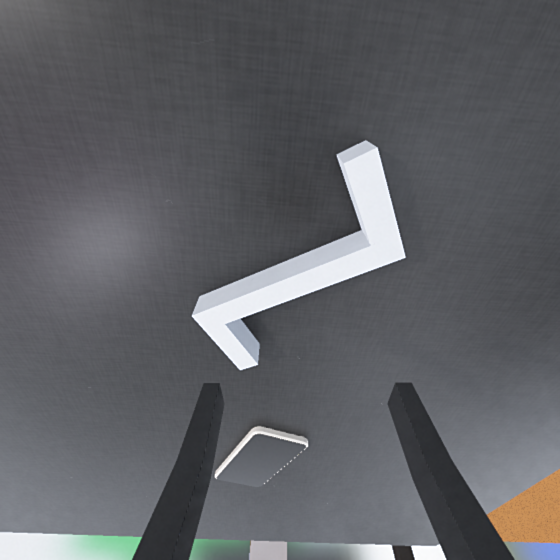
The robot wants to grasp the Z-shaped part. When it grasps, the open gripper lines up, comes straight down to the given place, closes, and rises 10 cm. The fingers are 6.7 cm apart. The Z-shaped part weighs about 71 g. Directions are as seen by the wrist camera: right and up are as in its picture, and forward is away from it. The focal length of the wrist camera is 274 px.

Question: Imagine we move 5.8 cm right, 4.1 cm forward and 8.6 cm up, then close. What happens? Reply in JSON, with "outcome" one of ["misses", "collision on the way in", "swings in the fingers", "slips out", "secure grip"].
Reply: {"outcome": "secure grip"}

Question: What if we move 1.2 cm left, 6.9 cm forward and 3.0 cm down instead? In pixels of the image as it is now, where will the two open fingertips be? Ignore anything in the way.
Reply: [226, 396] and [329, 396]

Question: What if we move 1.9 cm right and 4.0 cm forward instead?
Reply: [273, 363] and [396, 362]

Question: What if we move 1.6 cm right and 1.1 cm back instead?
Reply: [261, 407] and [450, 407]
